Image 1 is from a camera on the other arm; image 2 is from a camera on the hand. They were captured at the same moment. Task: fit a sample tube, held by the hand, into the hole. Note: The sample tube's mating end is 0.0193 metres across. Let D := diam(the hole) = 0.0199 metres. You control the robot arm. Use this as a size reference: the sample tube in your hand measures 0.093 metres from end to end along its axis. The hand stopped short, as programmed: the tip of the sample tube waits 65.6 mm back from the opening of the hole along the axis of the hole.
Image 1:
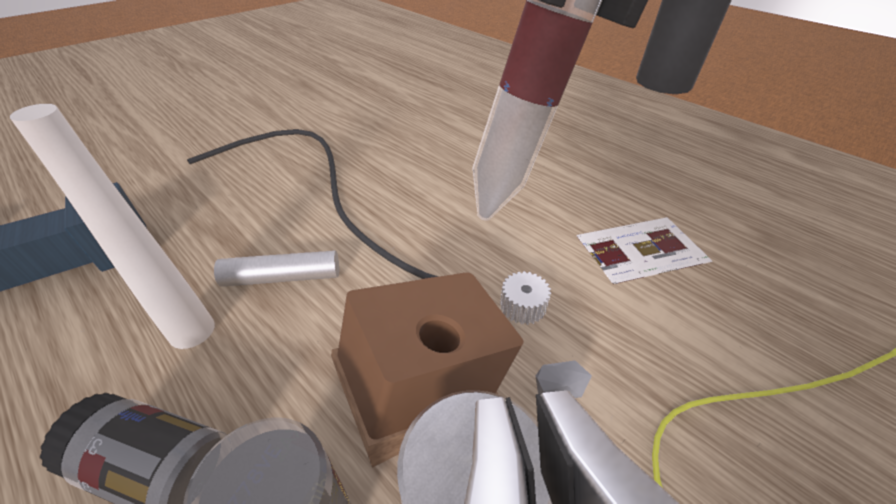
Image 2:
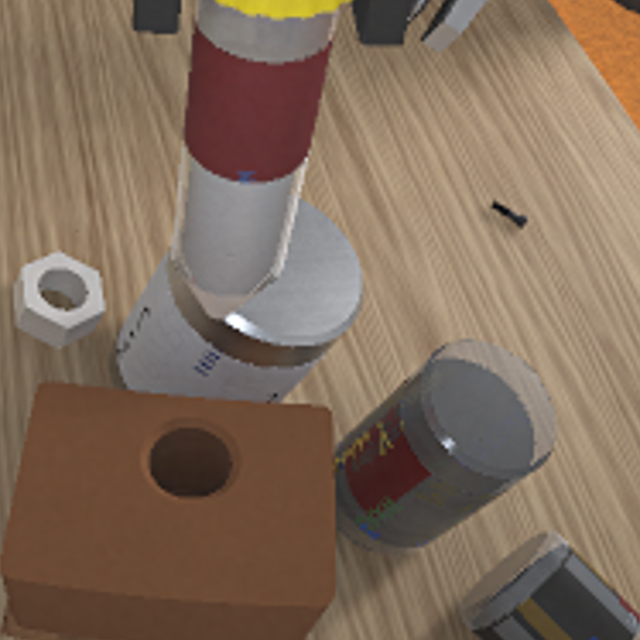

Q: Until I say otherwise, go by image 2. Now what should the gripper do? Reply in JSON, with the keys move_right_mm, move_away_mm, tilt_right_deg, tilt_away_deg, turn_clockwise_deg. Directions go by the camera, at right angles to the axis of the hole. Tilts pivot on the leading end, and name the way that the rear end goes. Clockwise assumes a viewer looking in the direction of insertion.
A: {"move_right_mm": 0.0, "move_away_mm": 0.0, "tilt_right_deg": 0, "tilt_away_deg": 0, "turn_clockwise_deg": 0}
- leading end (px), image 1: (483, 216)
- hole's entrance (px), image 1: (440, 333)
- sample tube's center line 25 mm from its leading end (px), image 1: (506, 155)
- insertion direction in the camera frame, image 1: [-0.26, 0.77, 0.59]
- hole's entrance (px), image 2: (190, 459)
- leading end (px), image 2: (218, 308)
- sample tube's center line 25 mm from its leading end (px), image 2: (233, 224)
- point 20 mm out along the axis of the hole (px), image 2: (198, 421)
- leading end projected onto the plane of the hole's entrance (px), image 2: (190, 459)
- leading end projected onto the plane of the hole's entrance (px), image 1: (440, 333)
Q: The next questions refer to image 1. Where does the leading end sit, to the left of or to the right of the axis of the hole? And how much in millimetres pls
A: 0.0 mm
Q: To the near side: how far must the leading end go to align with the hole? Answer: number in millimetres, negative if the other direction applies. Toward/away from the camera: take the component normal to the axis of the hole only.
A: 0.0
